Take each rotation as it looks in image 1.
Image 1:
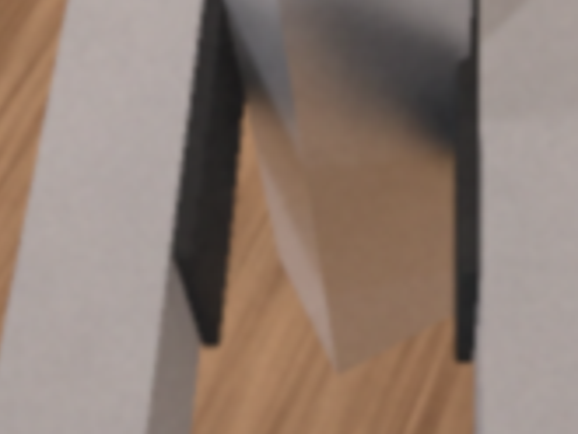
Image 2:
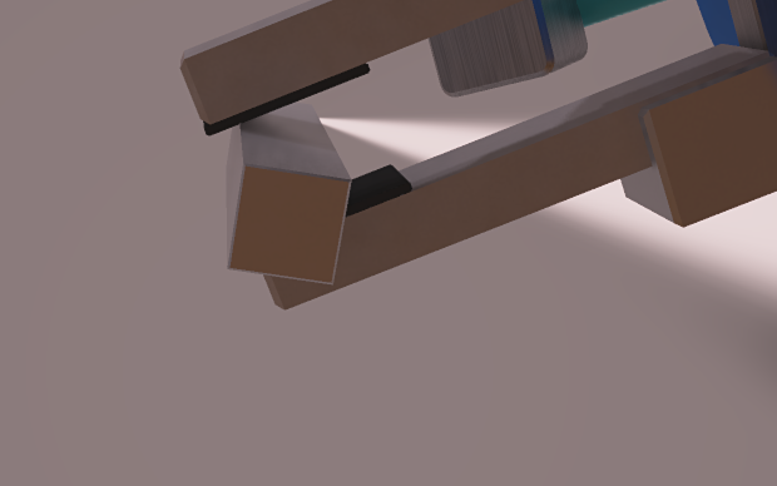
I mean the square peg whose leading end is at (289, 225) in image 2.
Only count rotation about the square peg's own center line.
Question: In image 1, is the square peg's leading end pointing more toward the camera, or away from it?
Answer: away

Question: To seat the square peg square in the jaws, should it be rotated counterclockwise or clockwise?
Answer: clockwise

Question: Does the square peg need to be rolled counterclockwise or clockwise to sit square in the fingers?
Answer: clockwise
